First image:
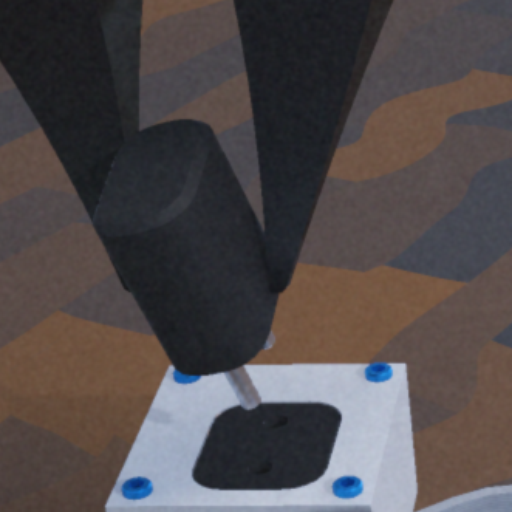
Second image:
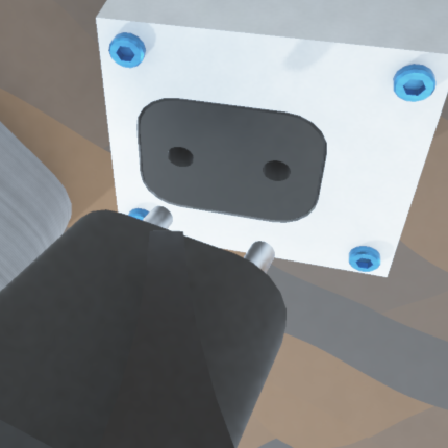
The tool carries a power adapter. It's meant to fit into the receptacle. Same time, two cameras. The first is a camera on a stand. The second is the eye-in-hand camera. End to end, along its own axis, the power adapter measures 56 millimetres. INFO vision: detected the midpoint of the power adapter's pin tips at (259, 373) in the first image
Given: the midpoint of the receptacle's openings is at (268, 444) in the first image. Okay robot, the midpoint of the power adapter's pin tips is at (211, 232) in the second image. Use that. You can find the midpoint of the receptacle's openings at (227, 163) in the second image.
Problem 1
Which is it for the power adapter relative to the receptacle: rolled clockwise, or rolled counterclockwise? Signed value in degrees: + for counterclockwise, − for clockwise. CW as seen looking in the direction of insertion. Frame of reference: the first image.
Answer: -1.6

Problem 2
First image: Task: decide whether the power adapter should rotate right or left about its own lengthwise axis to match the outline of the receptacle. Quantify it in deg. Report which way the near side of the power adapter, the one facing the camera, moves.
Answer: Right, 1.6°

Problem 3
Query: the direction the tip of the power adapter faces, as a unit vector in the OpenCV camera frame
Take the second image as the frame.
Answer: [0.43, -0.39, 0.81]

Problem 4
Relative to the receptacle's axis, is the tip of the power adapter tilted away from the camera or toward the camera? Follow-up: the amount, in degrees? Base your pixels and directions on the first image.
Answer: Away, 8.3°

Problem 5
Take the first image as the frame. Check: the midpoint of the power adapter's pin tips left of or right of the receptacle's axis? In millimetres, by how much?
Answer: 0 mm

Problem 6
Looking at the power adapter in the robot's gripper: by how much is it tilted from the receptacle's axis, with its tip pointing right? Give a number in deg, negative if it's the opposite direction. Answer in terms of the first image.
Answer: 16.5

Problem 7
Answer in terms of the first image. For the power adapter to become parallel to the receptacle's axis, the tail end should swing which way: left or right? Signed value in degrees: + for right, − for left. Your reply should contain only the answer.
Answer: 16.5

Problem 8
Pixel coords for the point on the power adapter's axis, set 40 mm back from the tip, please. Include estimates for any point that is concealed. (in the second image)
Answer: (90, 399)

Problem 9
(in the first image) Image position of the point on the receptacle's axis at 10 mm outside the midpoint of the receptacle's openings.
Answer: (263, 404)

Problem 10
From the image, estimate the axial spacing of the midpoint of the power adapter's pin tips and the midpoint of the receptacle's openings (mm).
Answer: 18 mm

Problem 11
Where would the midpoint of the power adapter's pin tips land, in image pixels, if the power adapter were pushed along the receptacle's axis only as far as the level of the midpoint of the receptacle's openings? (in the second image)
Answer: (228, 164)

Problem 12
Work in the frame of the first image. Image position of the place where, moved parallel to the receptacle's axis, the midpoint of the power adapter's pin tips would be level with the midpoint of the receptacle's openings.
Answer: (269, 443)

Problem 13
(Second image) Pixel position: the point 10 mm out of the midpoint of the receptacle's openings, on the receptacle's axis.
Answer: (218, 200)

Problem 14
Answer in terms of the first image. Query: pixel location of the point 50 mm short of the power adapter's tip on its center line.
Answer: (162, 192)

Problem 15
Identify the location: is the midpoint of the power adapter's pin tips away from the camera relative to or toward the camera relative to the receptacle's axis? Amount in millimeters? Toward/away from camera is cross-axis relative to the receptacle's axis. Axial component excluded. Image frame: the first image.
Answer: 0 mm
